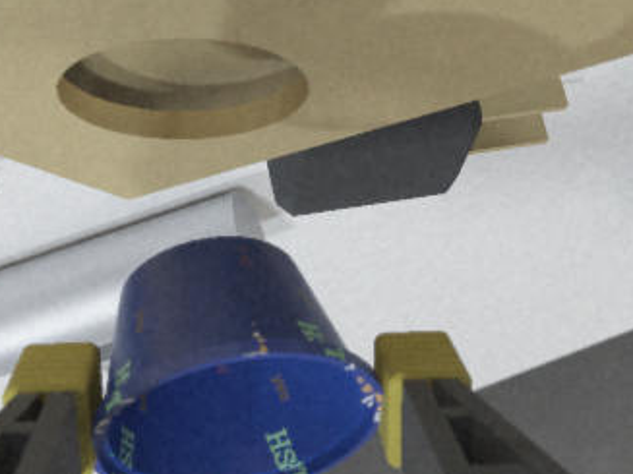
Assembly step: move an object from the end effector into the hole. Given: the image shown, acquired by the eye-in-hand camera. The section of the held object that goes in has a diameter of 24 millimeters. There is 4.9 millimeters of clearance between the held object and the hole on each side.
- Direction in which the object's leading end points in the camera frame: [-0.20, -0.86, 0.47]
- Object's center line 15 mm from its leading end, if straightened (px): [213, 405]
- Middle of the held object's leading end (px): [210, 292]

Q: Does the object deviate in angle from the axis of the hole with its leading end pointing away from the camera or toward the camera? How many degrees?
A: 20.7° away
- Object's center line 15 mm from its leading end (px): [230, 389]
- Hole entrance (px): [184, 93]

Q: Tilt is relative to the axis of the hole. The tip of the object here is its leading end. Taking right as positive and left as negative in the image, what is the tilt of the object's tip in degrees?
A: -7.9°
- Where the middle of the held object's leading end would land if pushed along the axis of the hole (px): [203, 94]
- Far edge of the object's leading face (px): [215, 341]
